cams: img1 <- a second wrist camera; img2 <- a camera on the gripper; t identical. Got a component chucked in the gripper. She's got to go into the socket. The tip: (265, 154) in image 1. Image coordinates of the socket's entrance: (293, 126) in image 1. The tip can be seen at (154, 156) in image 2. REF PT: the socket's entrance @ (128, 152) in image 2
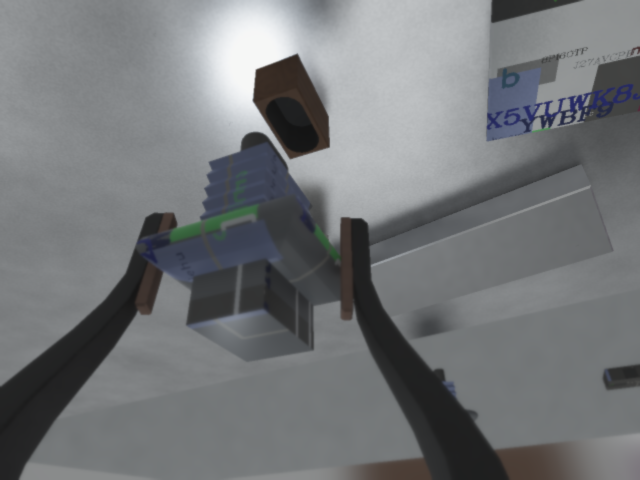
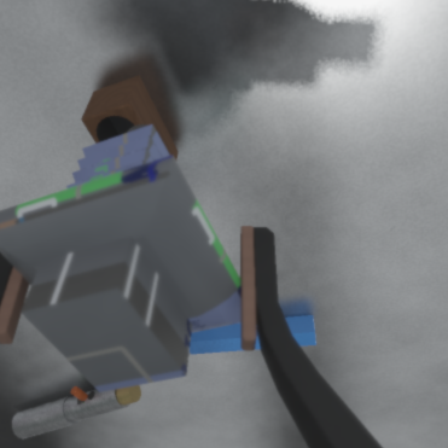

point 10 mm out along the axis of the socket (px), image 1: (292, 153)
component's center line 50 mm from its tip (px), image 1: (254, 328)
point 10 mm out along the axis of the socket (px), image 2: (120, 177)
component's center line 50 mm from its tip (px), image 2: (110, 334)
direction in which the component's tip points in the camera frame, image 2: [0.06, -0.70, 0.72]
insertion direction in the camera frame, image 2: [0.06, -0.70, 0.72]
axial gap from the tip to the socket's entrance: 6.5 mm
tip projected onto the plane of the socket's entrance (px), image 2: (158, 140)
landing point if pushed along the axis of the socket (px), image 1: (266, 137)
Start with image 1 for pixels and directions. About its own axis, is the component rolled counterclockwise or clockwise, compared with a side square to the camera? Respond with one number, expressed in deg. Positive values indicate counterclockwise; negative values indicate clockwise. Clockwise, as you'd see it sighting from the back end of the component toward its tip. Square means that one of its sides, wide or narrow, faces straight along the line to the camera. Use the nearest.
+31
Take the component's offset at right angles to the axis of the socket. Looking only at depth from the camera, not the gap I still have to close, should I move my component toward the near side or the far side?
Toward the near side.
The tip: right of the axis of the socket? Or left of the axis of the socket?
left
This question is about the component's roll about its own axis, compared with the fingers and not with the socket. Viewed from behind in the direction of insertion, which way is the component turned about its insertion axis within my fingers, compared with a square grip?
Anticlockwise
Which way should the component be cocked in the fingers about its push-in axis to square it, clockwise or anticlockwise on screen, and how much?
clockwise, 24°
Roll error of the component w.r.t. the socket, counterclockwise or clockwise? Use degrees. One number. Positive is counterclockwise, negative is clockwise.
+1
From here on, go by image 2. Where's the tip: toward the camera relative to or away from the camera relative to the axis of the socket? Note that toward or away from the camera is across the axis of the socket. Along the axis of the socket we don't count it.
toward
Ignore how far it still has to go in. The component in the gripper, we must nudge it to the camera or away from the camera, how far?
Away from the camera, 5.8 mm.
